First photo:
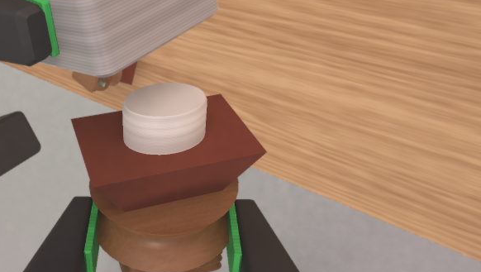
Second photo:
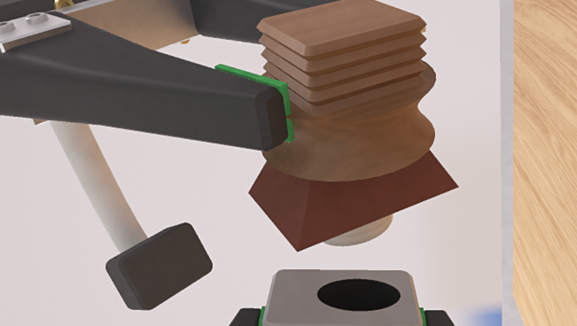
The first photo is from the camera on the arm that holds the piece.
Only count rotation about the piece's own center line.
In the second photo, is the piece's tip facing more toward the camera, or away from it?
away

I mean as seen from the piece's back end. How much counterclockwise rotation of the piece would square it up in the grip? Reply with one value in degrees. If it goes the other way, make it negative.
19
